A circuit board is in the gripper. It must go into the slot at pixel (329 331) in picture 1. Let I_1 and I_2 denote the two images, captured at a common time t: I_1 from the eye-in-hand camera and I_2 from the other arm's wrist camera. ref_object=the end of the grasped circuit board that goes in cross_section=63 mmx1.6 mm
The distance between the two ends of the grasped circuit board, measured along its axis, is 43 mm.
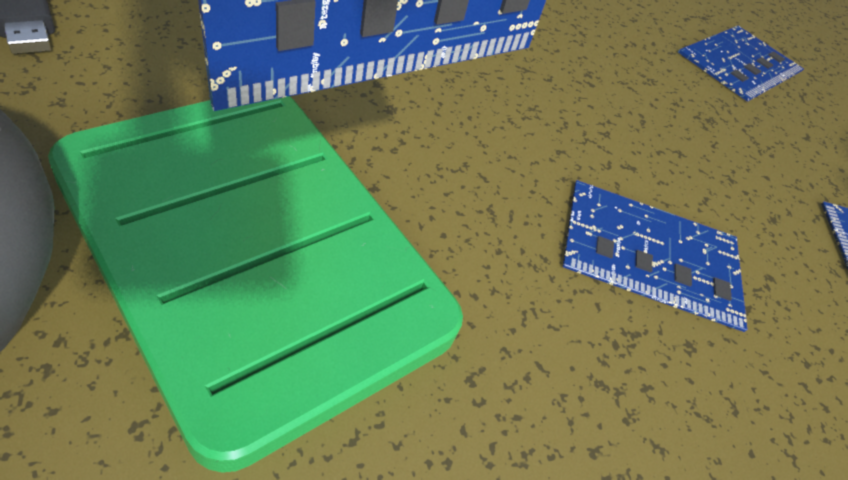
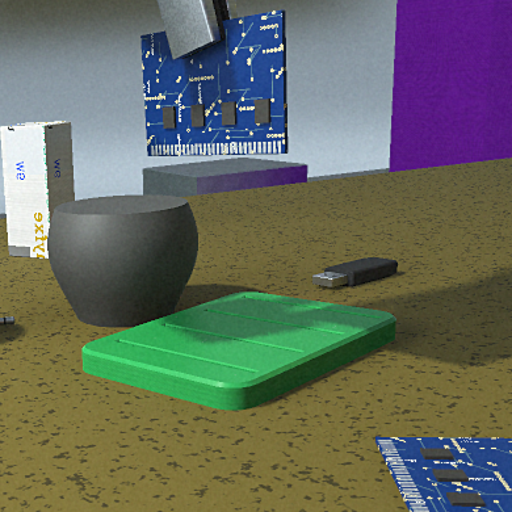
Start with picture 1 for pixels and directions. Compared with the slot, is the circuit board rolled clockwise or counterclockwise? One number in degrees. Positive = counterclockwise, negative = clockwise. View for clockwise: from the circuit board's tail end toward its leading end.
-6

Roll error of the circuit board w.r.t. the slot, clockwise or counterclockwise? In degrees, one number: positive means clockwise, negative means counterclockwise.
6

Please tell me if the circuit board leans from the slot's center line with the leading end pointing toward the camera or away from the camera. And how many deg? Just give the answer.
Away, 2 degrees

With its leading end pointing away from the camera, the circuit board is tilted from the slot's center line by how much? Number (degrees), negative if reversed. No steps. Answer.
2

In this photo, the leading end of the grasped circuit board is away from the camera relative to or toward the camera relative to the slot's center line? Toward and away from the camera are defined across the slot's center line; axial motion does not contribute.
Away

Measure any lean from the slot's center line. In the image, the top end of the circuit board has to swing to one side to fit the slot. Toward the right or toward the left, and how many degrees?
Toward the right, 2°

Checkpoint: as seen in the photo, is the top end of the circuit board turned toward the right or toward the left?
left
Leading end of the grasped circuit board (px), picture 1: (388, 73)
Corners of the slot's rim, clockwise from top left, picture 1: (210, 385), (422, 281), (426, 287), (214, 392)
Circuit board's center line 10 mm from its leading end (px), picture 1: (397, 24)
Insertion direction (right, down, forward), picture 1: [-0.21, 0.62, 0.75]
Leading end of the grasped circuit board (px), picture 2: (212, 155)
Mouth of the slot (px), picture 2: (181, 354)
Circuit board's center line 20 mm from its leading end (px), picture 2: (209, 95)
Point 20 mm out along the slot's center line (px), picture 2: (180, 302)
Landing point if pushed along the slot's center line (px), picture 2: (213, 354)
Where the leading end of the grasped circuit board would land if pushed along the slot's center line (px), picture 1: (343, 296)
